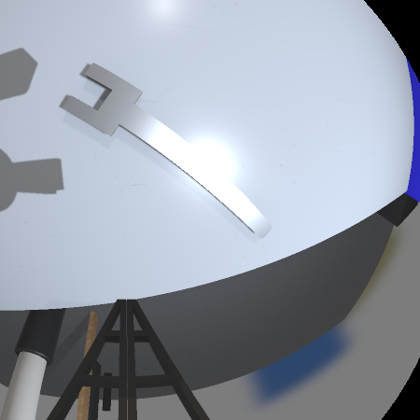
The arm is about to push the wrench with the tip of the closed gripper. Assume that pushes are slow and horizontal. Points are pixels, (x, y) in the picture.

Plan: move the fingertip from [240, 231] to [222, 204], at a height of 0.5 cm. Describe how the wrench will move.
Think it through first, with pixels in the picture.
In the picture, it goes mostly up.
The center of mass is at [187, 158].
The push's line passes through the center of mass.
Pushing up, through the center of mass, slides it with almost no turn.
Answer: It slides along with almost no turn.
